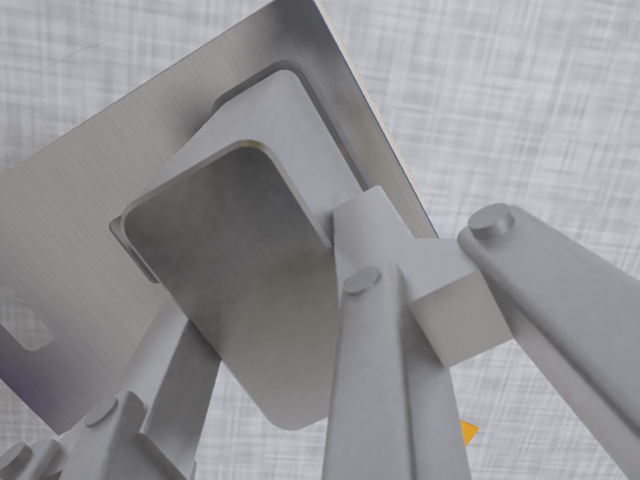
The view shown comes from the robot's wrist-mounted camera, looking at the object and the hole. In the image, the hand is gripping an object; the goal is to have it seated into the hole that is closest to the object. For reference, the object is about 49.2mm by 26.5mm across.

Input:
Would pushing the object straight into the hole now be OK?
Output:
Yes. It's lined up and straight, so guide it straight in.
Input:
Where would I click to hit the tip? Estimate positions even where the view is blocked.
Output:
(294,158)
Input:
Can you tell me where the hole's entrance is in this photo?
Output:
(297,161)
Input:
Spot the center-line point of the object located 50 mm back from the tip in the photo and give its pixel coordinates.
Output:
(285,218)
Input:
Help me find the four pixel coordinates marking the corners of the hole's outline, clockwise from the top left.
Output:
(208,111), (295,58), (380,208), (299,251)
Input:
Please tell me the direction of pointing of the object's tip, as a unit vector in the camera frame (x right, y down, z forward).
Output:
[0.00, -0.40, 0.91]
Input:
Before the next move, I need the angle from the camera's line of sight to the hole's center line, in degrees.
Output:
16°
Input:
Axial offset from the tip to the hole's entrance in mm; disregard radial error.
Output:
0.2 mm
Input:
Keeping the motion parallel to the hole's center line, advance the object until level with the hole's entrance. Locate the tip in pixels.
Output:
(294,158)
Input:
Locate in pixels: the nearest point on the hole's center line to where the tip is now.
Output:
(297,161)
